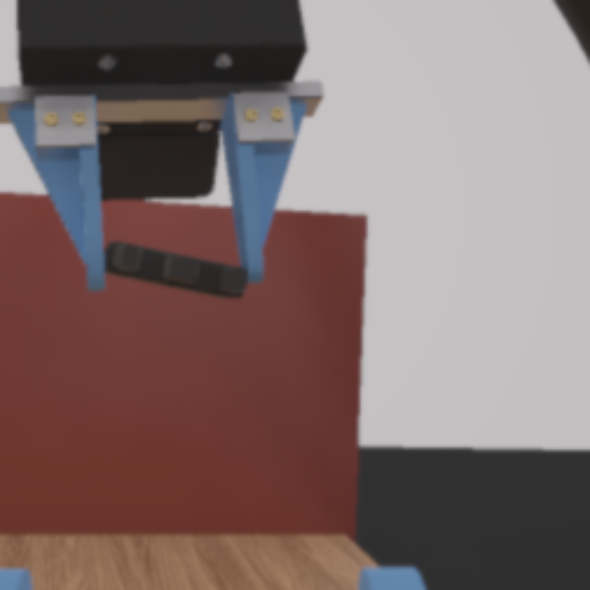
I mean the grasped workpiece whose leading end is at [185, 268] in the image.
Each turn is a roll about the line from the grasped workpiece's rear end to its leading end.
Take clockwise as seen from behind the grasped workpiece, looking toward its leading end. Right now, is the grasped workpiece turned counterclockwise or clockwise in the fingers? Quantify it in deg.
15° counterclockwise
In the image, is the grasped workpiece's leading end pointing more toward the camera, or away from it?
toward
